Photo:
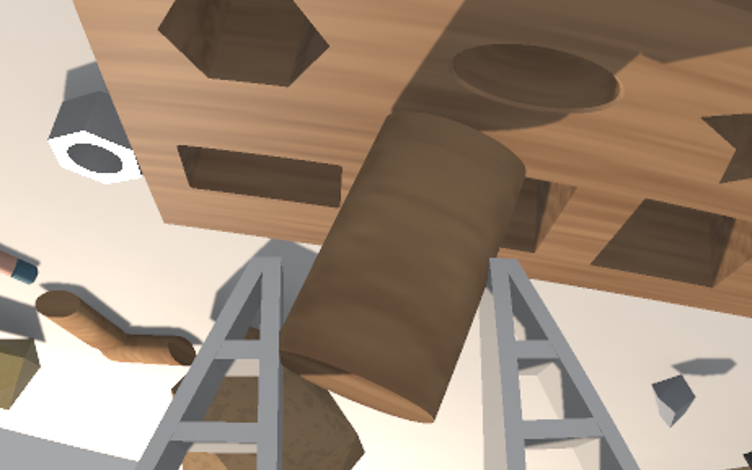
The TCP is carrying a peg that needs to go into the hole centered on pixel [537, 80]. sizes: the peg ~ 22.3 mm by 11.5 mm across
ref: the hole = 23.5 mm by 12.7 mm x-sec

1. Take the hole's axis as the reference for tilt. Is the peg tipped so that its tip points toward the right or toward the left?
Its tip points toward the right.

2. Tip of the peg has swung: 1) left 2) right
2

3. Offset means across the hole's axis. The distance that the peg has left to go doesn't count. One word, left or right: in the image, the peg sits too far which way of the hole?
left

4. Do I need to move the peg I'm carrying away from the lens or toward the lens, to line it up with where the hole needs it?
I need to move it toward the lens.

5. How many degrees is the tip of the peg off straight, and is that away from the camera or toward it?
5°, away from the camera

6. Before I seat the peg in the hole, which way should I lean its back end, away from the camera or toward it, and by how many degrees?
Away from the camera, by 5 degrees.

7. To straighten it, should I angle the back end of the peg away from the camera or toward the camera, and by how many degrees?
Away from the camera, 5 degrees
